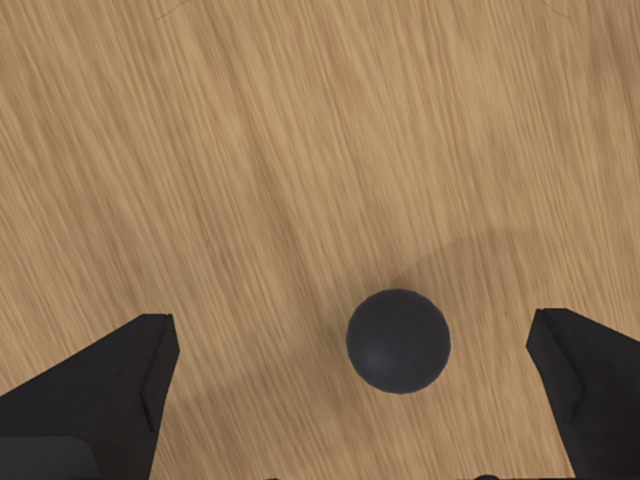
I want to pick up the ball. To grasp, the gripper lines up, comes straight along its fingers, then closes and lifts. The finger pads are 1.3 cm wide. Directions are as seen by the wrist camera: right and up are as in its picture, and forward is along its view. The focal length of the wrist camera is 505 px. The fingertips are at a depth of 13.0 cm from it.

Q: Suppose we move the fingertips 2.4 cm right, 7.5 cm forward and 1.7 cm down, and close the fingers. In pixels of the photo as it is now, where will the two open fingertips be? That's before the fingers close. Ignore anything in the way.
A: (287, 340) and (511, 337)

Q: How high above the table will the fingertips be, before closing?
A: 2.4 cm

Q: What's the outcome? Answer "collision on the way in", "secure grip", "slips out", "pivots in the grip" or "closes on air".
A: secure grip
